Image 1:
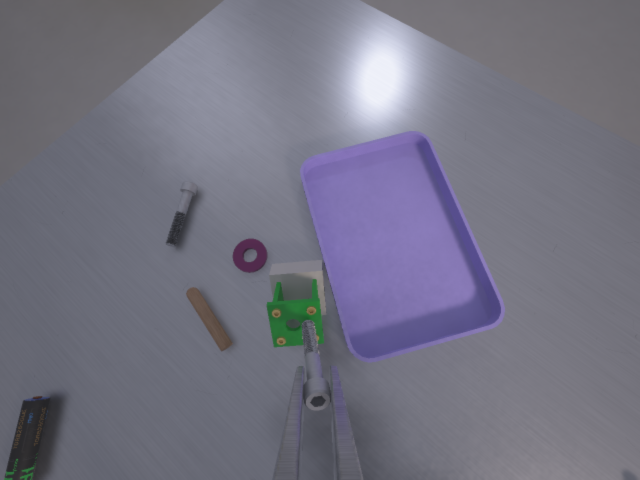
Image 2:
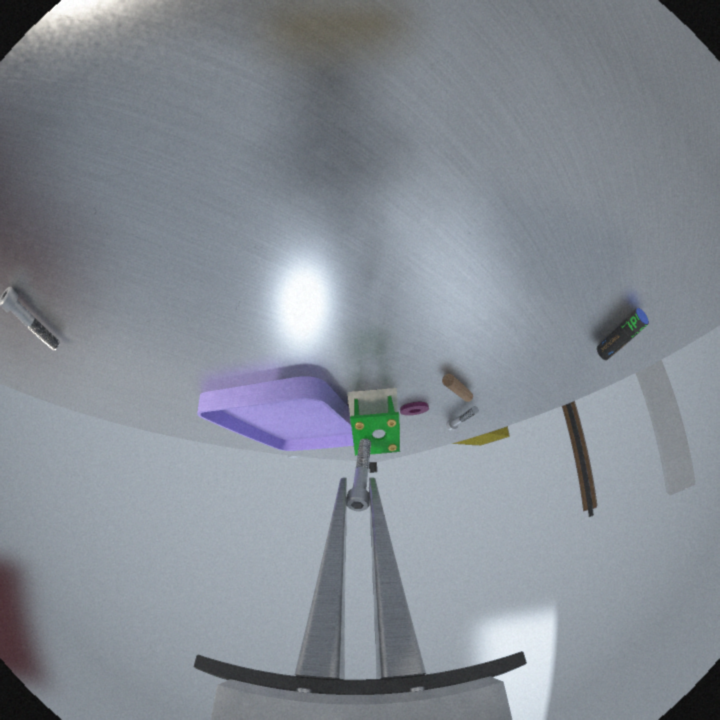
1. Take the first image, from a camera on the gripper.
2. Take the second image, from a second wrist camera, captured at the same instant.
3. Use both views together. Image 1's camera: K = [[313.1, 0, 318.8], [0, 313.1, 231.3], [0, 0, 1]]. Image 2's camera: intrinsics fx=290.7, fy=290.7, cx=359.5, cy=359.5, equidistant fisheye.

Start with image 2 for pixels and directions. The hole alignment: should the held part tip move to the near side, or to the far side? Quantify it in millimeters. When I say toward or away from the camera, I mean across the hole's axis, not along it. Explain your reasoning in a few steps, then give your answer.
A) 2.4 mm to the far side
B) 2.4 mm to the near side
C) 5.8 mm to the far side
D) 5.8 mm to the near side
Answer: Image 2: tip at (365, 442), hole at (379, 435)
Image 1: tip at (308, 325), hole at (293, 325)
Let g be the gap along the axis, d the offset away from image 2's camera, and s the offset to the right in image 2
s ≈ -9.5 mm
In image 2 it looks 3.8 mm out along the axis: 0.6 g + 0.8 d + 0.03 s = 3.8
In image 1 it looks -1.1 mm out along the axis: 0.62 g - 0.77 d + 0.15 s = -1.1
Solving: g = 3.6 mm, d = 2.4 mm
Answer: B
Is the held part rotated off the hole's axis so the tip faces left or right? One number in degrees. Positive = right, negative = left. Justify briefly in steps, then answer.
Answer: Tip at (365, 442)
50 mm back along its center line: (358, 500)
If it were straight, that would be at (367, 499)
The difference has a component of 9.9 px left
At about 1.89 px/mm, that's 9.9 / 1.89 = 5.2 mm
Its back end leans asin(5.2 / 50) = 6° that way, so its tip points right
Answer: 6
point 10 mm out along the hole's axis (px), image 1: (291, 336)
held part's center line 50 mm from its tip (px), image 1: (317, 394)
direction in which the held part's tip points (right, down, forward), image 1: [-0.12, -0.35, 0.93]
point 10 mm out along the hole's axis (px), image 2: (380, 444)
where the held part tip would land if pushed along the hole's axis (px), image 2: (365, 439)
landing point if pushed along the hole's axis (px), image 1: (308, 321)
